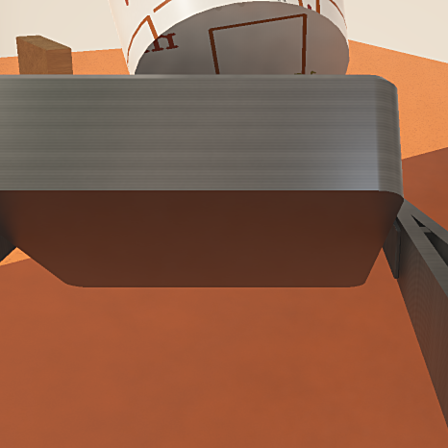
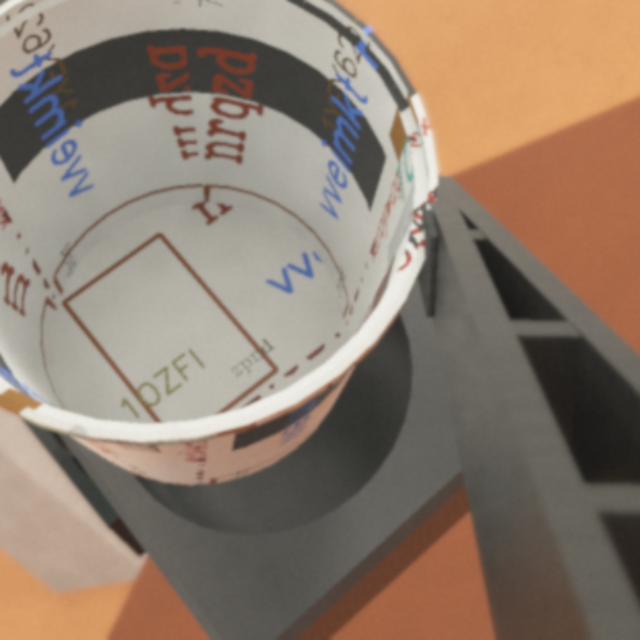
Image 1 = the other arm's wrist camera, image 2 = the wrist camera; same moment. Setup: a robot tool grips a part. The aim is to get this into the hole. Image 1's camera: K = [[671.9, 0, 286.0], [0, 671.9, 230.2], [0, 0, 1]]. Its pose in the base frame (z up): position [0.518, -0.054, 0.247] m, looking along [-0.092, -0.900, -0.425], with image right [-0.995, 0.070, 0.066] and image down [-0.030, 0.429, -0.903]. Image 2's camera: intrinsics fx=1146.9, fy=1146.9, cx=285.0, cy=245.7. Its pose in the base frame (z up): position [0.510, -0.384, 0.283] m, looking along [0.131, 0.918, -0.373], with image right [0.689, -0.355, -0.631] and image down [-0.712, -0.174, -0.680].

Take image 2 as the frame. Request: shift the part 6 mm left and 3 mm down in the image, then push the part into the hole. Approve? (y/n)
No. That move goes the wrong way. Tilt the part's tail end 11° left and 3° down in the image, pivoting on its leading end. Move the part 6 mm right and 3 mm down in the image. Then push it straight in.
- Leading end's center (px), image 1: (243, 78)
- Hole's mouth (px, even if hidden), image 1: (232, 151)
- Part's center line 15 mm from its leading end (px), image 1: (233, 26)
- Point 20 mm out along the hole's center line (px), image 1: (234, 75)
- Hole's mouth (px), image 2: (256, 375)
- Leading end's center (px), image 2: (198, 333)
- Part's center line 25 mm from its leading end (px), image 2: (183, 270)
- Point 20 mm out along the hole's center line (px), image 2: (226, 341)
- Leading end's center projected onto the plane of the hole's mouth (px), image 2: (223, 360)
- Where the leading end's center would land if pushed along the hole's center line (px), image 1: (242, 139)
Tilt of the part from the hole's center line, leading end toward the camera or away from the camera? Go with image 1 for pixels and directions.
Toward
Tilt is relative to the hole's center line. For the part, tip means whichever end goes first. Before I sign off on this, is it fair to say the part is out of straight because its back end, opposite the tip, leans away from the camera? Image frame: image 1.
Yes
